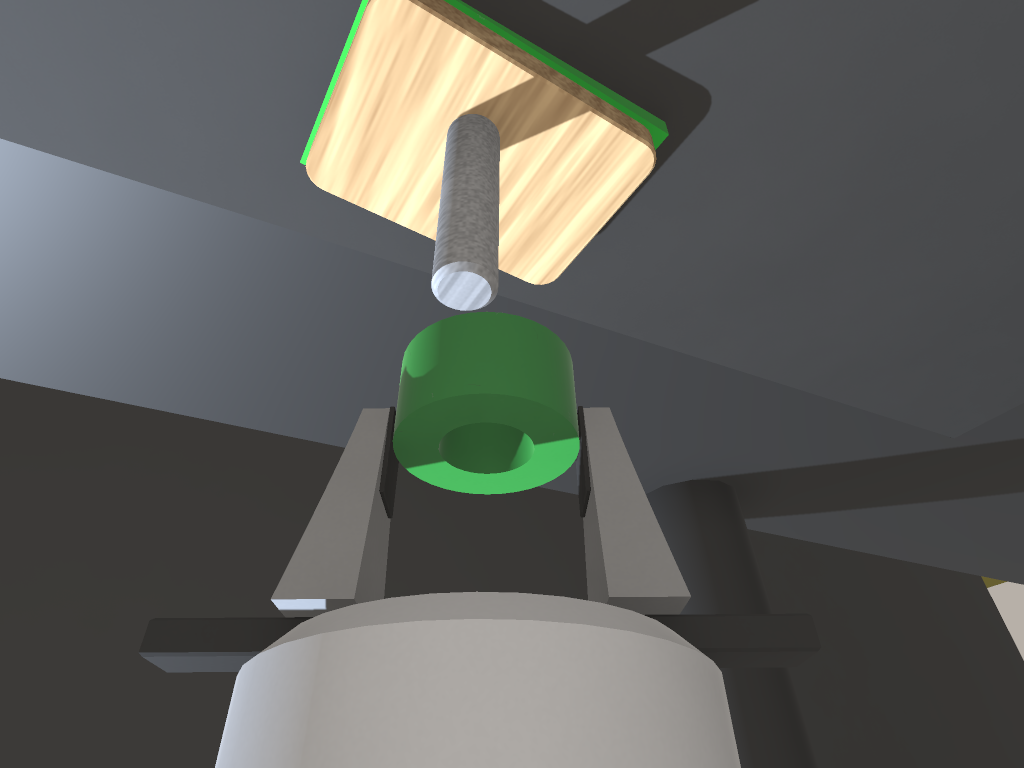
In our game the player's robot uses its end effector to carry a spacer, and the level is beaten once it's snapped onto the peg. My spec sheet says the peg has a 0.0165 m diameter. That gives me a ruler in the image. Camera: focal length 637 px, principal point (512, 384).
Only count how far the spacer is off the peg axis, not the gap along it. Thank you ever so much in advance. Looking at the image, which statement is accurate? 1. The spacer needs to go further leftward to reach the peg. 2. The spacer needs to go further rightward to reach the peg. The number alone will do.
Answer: 1
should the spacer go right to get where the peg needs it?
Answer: no
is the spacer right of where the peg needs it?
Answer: yes
